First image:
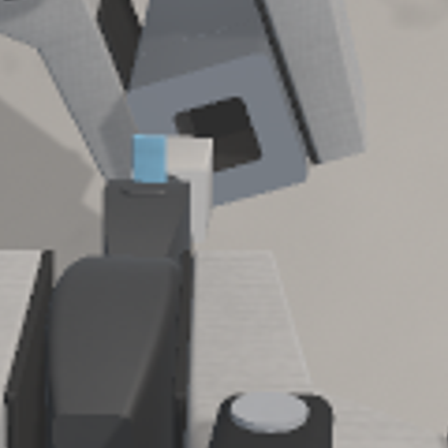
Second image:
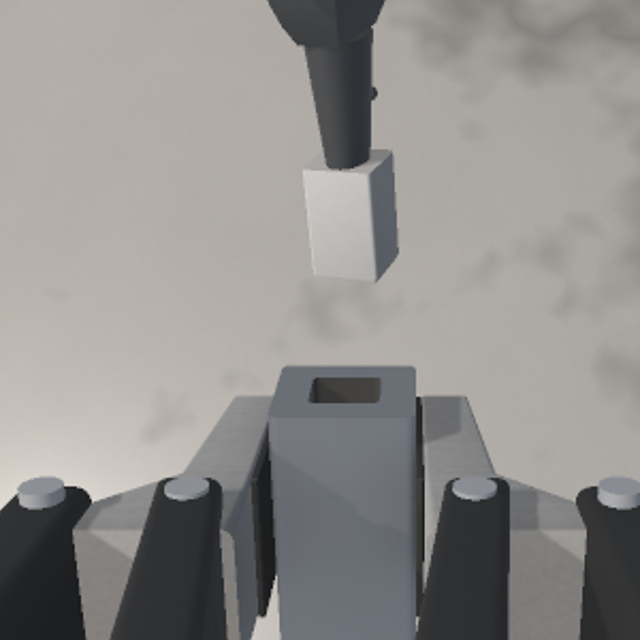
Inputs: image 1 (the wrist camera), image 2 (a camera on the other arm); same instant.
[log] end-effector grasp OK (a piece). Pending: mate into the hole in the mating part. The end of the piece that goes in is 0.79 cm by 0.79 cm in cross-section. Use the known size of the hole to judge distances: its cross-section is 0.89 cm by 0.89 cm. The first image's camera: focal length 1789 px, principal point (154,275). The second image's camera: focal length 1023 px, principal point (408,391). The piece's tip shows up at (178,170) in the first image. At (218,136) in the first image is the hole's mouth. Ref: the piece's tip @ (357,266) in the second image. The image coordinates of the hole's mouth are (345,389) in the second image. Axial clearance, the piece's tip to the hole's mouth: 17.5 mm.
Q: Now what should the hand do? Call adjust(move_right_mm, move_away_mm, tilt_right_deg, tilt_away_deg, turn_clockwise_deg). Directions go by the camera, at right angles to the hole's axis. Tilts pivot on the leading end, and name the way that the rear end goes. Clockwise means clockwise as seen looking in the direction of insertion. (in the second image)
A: adjust(-1.7, 5.2, 3, 9, -18)

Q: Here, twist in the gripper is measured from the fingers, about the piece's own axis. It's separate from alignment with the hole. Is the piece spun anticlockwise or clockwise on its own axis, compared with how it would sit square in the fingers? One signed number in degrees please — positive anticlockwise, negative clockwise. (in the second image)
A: 0

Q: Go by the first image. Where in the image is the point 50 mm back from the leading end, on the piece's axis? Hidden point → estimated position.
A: (132,340)

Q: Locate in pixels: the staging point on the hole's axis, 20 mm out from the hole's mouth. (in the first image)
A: (208,215)

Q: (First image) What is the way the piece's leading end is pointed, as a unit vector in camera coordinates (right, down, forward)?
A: [0.09, -0.34, 0.93]

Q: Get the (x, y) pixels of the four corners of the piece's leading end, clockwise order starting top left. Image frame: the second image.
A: (337,249), (400,255), (377,283), (312,277)

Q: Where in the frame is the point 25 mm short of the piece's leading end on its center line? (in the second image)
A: (338,44)

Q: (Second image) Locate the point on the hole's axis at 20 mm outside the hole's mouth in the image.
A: (341,234)

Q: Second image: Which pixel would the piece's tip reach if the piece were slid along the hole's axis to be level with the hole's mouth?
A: (359,405)

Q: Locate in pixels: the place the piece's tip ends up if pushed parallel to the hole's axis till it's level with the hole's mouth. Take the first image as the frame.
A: (188,104)
